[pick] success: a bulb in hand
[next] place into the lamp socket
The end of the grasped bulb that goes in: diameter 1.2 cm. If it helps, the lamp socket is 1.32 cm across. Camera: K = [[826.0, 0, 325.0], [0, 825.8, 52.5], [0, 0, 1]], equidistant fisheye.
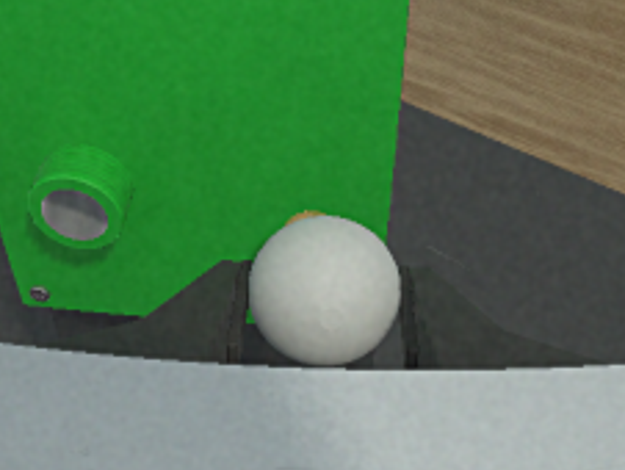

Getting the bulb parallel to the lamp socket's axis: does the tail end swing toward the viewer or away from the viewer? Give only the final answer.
Away
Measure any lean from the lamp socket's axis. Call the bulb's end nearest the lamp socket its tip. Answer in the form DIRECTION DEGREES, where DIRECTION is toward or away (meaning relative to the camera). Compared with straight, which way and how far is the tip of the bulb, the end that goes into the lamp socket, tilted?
away 29
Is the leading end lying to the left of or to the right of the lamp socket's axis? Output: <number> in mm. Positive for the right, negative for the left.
+43.8
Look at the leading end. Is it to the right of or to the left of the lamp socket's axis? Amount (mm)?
43.8 mm right
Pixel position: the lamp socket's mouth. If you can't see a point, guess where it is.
(74, 215)
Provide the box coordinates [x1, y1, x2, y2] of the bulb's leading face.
[280, 211, 343, 271]
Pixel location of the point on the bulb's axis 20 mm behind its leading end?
(321, 278)
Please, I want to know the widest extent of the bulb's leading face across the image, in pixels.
64
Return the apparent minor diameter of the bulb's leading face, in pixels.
60
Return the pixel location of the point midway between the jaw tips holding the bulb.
(324, 273)
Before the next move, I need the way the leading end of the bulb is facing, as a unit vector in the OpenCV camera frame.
[-0.09, -0.07, 0.99]
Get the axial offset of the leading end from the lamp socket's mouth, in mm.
2.8
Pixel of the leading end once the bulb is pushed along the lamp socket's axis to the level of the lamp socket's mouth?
(312, 230)
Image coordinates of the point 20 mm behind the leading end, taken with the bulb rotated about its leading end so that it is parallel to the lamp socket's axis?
(307, 327)
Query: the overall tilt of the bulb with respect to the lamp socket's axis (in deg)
29
